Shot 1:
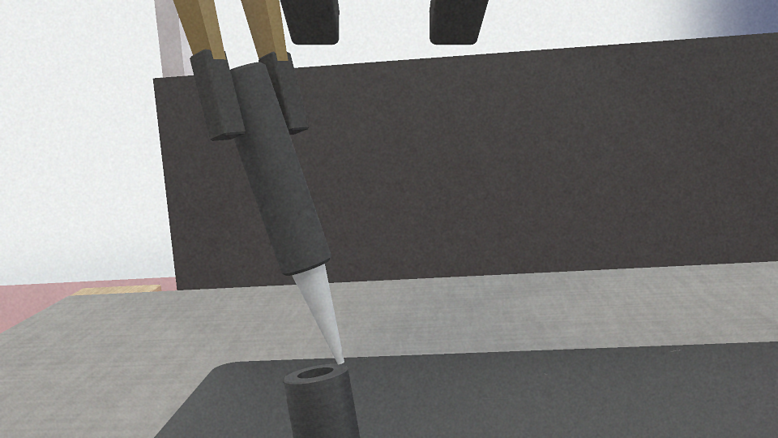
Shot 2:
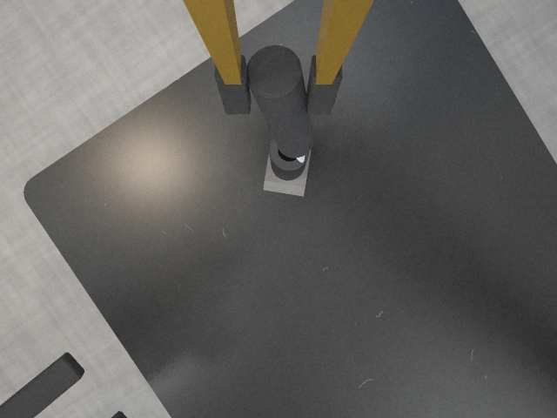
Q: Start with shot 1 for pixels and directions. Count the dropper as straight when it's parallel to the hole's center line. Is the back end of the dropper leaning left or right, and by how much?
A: Left, 9.2°

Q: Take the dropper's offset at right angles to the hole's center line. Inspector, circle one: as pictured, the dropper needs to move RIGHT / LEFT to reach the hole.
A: Left

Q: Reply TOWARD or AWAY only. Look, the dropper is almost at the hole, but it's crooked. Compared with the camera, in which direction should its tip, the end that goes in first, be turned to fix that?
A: TOWARD

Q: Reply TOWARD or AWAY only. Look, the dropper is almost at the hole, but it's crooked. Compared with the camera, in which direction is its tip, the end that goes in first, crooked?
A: AWAY

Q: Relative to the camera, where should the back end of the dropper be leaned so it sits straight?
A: Away from the camera
